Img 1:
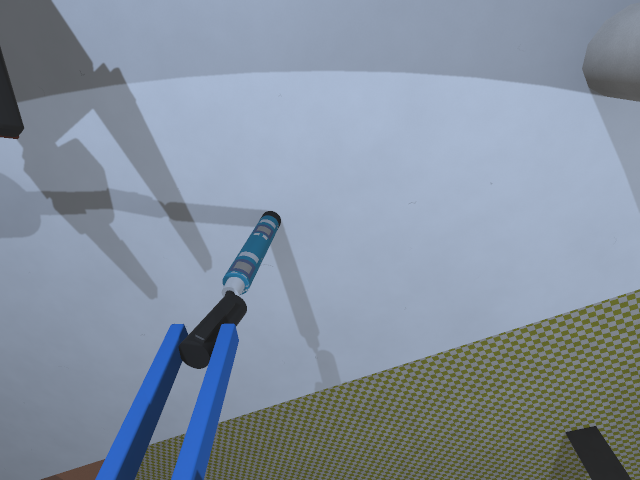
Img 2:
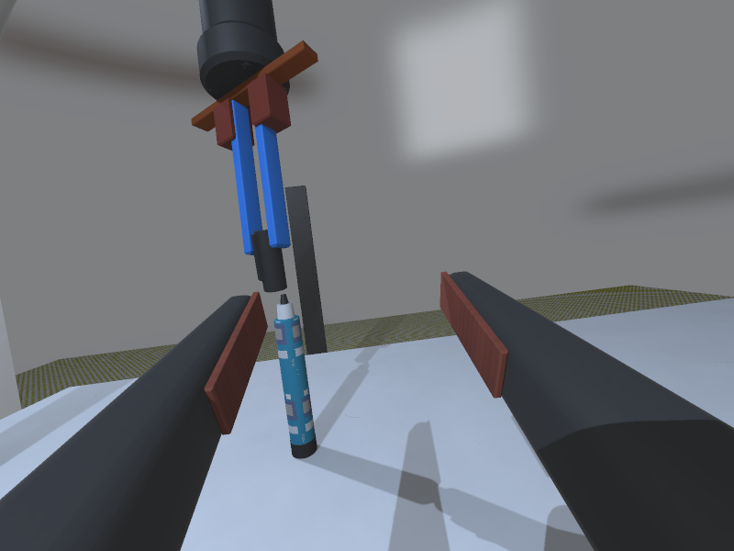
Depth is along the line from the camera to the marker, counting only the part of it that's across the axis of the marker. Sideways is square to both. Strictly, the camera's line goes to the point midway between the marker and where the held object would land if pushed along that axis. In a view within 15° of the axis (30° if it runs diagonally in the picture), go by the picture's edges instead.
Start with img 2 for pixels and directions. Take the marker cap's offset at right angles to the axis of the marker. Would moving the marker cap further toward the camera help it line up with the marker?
Yes
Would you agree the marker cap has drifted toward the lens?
No
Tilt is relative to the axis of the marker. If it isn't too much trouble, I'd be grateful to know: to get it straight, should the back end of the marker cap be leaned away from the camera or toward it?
Away
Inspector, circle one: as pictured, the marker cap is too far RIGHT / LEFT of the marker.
Left
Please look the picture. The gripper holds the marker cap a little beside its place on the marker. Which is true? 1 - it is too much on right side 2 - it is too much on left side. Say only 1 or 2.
2
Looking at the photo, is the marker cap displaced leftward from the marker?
Yes
